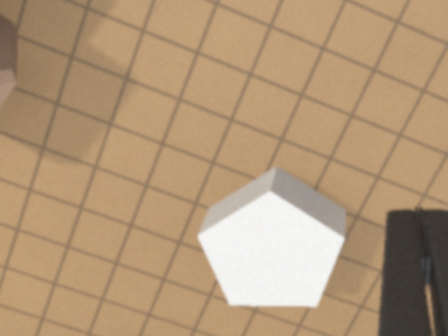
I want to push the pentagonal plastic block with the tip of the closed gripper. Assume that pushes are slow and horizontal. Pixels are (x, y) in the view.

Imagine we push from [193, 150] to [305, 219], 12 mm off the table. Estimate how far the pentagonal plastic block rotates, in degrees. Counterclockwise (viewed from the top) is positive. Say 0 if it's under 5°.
-39
